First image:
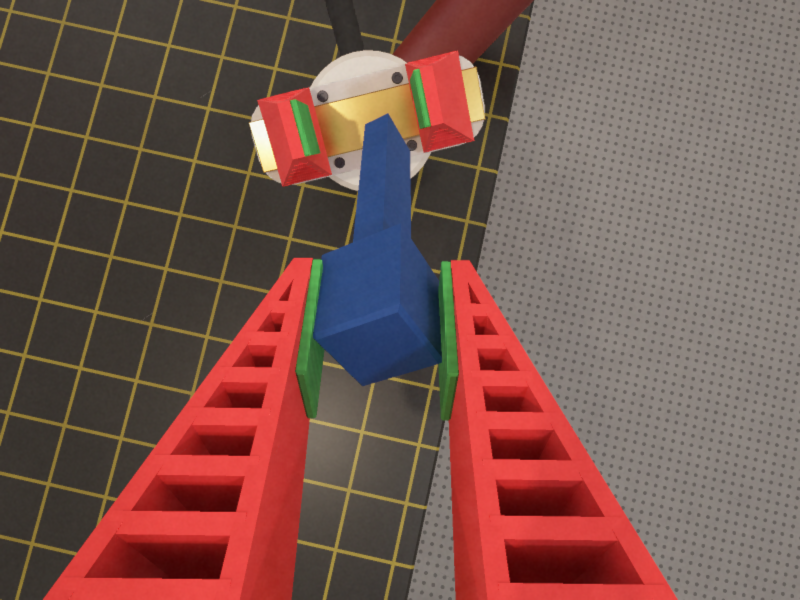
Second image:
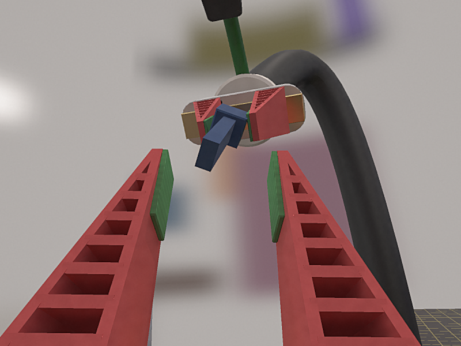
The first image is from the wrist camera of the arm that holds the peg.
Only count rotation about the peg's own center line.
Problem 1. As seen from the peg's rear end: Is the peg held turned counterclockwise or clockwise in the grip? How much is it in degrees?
Counterclockwise, 28 deg

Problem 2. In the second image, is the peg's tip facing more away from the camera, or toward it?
Toward
